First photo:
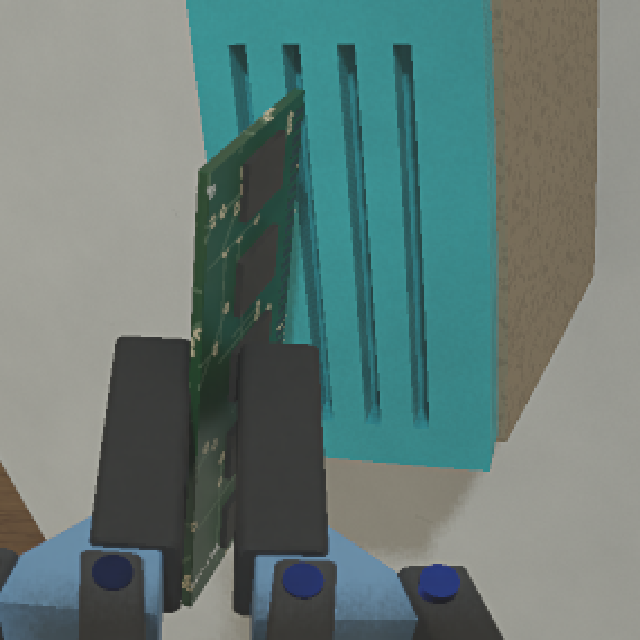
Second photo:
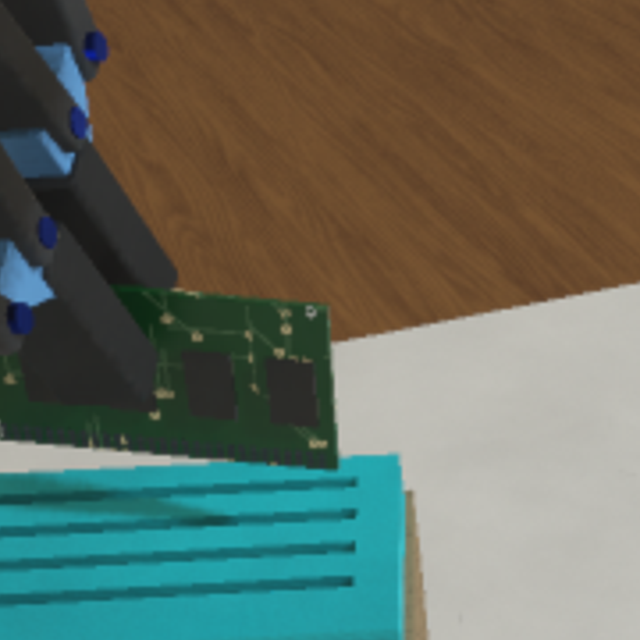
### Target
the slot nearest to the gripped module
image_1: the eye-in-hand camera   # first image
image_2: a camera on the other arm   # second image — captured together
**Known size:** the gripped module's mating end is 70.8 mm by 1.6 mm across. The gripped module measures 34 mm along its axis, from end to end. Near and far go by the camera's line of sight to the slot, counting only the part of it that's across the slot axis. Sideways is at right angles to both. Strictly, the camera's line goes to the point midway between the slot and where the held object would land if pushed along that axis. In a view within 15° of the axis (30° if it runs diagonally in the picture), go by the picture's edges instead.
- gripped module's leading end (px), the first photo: (282, 304)
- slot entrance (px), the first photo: (309, 248)
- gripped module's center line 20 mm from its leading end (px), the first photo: (232, 368)
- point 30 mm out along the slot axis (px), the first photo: (256, 345)
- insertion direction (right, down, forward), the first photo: [0.28, -0.37, 0.89]
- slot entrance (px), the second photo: (160, 524)
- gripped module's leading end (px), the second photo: (140, 451)
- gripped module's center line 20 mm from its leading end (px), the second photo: (124, 355)
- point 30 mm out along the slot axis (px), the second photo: (126, 396)
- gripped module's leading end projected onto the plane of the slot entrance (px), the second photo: (160, 525)
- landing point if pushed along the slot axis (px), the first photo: (312, 249)
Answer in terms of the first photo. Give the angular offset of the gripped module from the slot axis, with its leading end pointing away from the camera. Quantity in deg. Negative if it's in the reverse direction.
1.1
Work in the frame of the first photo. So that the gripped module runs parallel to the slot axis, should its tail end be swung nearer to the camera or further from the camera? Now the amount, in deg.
1.1° further
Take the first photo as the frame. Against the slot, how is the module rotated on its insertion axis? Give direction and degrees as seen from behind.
Clockwise 9.1°
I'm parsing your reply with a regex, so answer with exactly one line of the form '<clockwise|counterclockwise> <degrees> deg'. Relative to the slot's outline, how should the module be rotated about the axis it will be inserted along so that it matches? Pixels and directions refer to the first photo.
counterclockwise 9.1 deg
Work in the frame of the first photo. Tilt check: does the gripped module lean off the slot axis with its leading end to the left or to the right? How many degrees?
4.9° right
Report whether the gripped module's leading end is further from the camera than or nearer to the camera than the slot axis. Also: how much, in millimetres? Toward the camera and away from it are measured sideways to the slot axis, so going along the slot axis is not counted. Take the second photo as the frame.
0 mm
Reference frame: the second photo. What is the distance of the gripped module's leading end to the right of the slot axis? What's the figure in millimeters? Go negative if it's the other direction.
0
